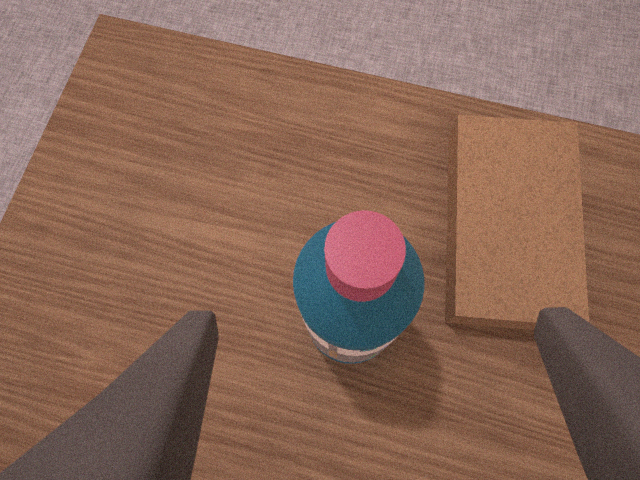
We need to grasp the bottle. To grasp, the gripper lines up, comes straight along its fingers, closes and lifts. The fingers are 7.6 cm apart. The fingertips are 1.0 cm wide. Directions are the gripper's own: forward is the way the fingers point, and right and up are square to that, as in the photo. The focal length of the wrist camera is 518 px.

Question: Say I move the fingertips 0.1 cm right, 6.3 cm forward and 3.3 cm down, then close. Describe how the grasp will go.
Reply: It's held firmly, and lifts cleanly.

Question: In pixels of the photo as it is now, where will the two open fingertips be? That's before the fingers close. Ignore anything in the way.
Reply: [260, 275] and [463, 273]

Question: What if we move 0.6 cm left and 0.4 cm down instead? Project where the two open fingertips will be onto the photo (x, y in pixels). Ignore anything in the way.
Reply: [196, 335] and [510, 332]
